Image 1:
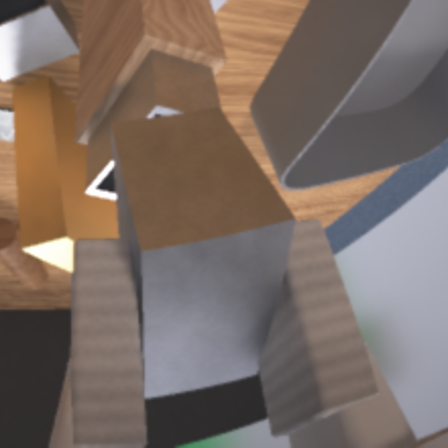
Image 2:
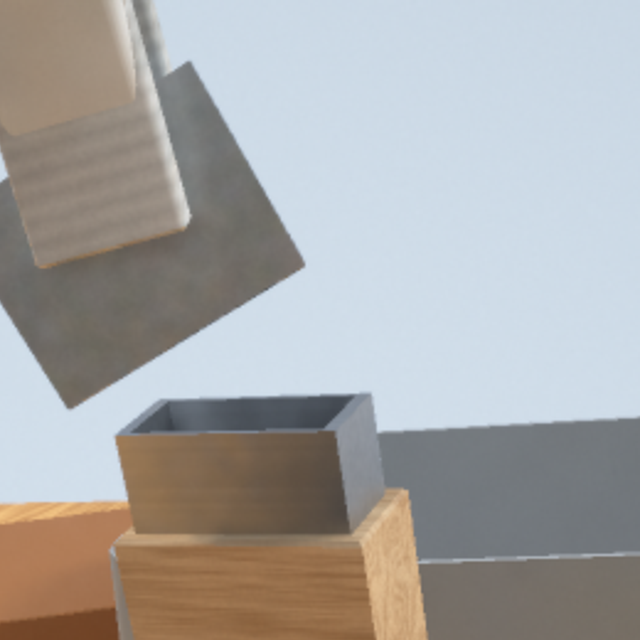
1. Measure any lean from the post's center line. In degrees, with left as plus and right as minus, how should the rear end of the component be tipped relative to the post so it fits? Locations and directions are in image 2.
-21°
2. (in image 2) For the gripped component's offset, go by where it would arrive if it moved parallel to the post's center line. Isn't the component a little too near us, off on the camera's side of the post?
No
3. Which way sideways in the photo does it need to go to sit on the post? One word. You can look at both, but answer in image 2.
right
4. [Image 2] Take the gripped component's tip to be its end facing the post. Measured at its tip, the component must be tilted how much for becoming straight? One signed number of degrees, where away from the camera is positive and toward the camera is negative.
+8°
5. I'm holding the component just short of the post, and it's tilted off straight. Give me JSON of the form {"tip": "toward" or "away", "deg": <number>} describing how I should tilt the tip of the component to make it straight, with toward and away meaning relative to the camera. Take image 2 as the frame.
{"tip": "away", "deg": 8}
